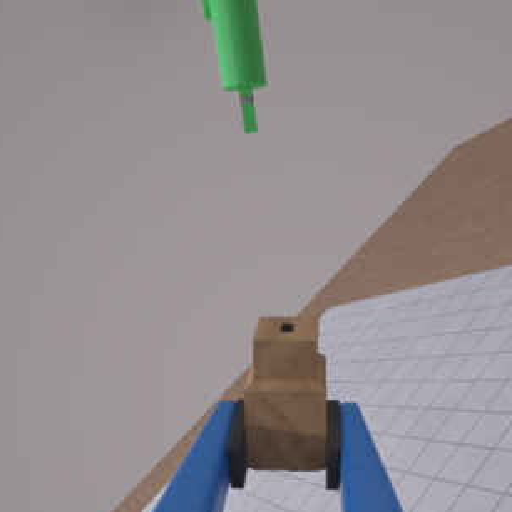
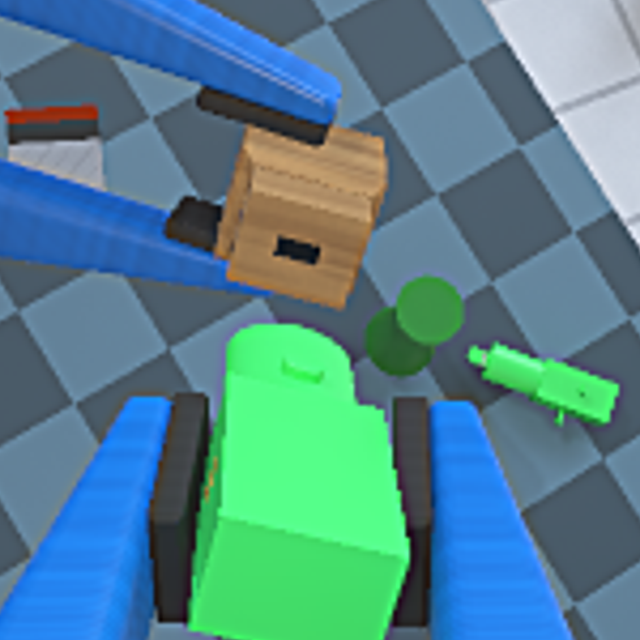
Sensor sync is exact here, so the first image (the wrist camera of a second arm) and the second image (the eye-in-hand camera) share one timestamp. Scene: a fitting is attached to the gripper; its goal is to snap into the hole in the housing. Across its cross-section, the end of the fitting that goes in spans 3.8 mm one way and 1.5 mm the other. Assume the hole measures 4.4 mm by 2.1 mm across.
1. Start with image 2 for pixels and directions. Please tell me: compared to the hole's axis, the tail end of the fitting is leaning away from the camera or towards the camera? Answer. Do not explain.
Towards
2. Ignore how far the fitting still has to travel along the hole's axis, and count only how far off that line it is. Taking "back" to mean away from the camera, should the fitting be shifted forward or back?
back
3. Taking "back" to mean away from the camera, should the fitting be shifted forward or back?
back
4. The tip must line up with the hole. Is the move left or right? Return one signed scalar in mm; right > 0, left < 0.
+0.4
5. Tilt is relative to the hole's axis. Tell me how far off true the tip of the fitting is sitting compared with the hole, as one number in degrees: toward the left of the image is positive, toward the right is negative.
2°
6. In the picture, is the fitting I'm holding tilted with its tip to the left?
Yes
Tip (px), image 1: (251, 132)
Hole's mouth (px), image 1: (287, 327)
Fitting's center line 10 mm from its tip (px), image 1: (240, 52)
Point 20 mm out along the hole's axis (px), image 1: (285, 201)
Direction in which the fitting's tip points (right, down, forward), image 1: [0.11, 0.90, 0.41]
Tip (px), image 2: (288, 336)
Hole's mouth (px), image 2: (297, 250)
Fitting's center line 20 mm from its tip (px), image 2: (292, 433)
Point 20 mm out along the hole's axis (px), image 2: (292, 337)
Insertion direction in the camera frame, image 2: [0.00, -0.48, 0.88]
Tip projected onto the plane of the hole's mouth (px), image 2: (297, 206)
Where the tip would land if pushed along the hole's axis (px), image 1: (258, 330)
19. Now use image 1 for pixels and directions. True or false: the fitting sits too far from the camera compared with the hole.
False
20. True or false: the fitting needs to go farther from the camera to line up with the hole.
True
